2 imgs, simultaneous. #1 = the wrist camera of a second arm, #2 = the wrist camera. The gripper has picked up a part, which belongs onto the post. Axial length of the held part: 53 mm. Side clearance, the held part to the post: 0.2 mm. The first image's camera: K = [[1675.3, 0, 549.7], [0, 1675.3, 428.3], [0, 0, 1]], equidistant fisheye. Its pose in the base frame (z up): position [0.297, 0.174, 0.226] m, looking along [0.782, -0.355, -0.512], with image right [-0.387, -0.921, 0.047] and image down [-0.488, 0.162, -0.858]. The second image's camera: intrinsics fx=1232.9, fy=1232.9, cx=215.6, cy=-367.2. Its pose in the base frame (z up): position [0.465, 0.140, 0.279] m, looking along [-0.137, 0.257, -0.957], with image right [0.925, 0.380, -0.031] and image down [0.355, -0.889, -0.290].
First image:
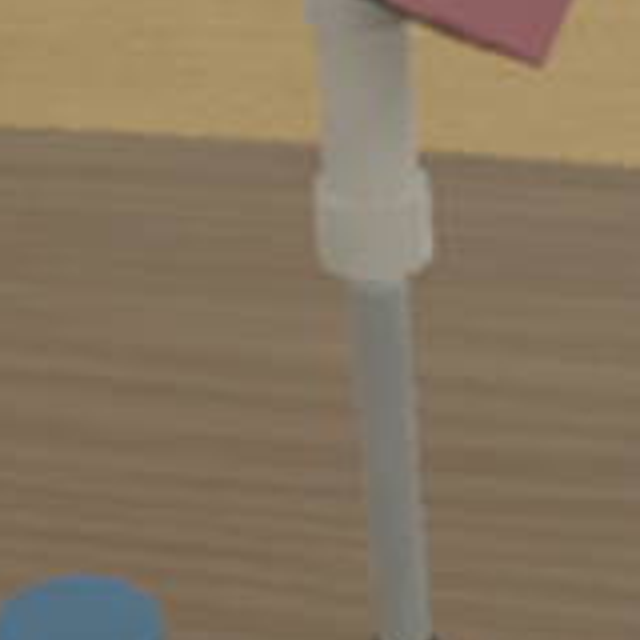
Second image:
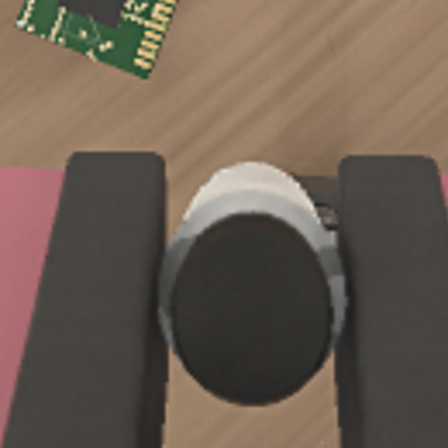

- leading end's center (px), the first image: (375, 255)
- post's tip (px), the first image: (376, 273)
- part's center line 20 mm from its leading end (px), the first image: (365, 103)
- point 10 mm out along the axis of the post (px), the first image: (371, 205)
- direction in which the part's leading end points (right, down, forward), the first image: [0.01, 0.83, 0.55]
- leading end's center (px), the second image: (251, 234)
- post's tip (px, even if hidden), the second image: (369, 325)
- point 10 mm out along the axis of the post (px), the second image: (378, 341)
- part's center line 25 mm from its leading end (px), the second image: (251, 262)
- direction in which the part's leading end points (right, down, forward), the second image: [0.03, 0.36, 0.93]
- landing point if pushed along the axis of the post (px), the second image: (251, 225)
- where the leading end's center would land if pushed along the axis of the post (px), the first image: (381, 333)

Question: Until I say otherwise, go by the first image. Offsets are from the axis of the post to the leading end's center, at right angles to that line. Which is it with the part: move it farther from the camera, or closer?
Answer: Move it farther from the camera, 15.9 mm.

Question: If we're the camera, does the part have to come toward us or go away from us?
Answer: away from us

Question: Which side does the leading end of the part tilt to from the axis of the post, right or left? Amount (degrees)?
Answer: 0 degrees

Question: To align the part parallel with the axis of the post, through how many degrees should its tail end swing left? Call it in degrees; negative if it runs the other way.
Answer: 0
